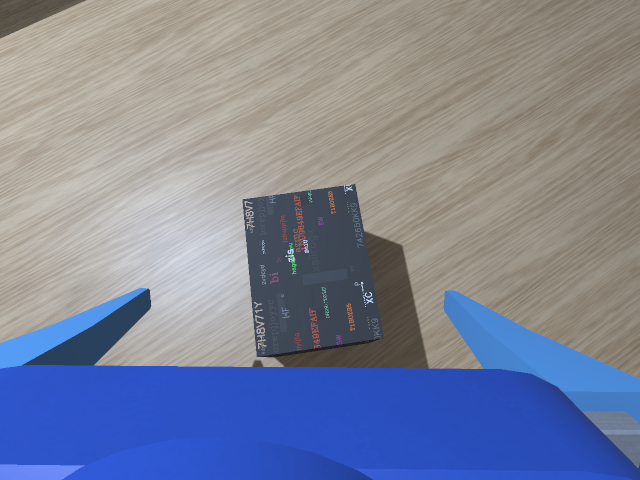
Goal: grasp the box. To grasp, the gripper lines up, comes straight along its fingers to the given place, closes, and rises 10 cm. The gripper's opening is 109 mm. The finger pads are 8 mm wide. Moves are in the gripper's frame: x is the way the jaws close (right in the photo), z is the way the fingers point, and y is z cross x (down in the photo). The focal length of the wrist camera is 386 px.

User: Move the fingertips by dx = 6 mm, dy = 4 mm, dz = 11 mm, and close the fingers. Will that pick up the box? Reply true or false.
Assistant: false

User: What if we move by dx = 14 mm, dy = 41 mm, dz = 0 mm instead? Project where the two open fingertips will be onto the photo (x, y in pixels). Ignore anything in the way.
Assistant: [194, 395] and [470, 398]

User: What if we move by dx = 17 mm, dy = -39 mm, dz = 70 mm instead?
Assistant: [234, 179] and [441, 179]

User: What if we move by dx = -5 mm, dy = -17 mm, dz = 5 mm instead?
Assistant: [138, 250] and [430, 252]

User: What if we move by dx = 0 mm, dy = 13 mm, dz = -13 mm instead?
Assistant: [137, 345] and [453, 348]

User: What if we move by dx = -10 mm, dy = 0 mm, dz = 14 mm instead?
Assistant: [140, 284] and [407, 286]

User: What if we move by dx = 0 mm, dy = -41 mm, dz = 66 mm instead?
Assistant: [199, 174] and [411, 175]

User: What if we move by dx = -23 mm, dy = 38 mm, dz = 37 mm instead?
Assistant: [145, 342] and [368, 344]
